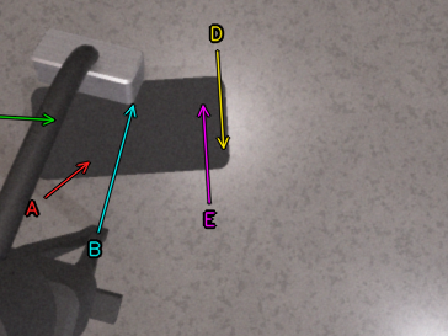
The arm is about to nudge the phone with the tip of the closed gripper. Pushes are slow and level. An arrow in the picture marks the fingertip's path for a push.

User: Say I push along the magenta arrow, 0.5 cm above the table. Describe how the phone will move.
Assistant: It slides, and turns counterclockwise by about 30° (seen from above).
